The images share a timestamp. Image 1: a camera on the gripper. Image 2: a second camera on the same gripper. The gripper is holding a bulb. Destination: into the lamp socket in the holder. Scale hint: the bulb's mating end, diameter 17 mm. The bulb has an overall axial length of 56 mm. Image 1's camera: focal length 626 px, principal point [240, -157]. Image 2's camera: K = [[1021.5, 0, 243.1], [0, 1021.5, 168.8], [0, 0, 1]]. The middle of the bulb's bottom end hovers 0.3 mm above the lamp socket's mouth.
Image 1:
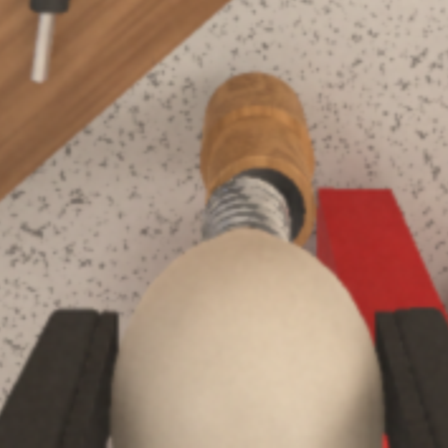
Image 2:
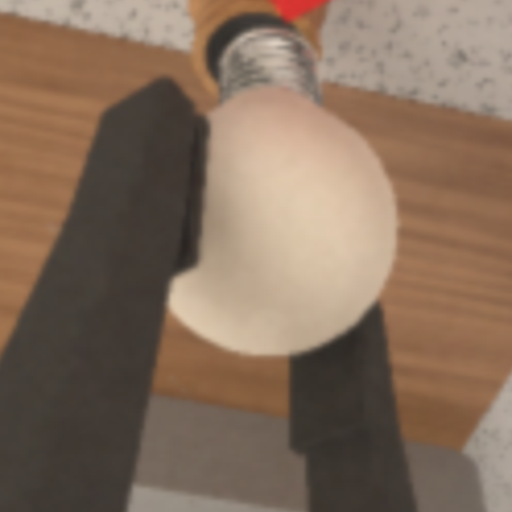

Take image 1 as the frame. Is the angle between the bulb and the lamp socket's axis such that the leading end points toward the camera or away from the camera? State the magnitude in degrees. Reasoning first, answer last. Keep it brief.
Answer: If it were straight, the bulb would be seen about 32° from end-on
It's seen about 31° from end-on
Its back end leans 32 - 31 = 1° toward the camera, so its leading end points away from the camera
Final answer: 1 deg away
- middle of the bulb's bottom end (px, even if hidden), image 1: [245, 217]
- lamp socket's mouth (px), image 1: [260, 211]
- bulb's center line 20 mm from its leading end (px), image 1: [246, 292]
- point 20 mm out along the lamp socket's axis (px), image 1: [265, 286]
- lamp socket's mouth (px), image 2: [256, 57]
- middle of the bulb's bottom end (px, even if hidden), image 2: [270, 67]
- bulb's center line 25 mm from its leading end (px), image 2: [269, 164]
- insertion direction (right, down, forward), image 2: [0.03, -0.64, 0.77]
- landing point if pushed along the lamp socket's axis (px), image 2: [270, 66]
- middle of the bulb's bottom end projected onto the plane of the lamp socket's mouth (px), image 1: [245, 216]

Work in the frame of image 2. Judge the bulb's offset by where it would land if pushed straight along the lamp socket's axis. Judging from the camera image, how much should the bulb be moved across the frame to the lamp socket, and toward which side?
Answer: 2.4 mm toward the left

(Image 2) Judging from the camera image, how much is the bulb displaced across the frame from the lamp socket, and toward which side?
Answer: 2.4 mm toward the right

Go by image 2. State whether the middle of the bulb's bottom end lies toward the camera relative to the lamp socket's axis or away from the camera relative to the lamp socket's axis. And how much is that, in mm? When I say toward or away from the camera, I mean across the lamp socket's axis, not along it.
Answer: 1.8 mm away

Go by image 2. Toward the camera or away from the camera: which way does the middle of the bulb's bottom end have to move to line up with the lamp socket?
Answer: toward
